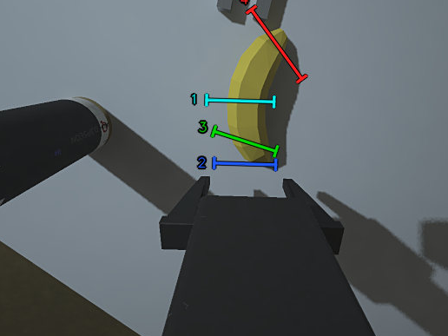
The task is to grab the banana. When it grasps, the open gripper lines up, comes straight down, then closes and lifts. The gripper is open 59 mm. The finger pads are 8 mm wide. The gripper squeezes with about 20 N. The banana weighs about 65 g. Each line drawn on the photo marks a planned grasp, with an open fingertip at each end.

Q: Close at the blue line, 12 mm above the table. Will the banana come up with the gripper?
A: No.
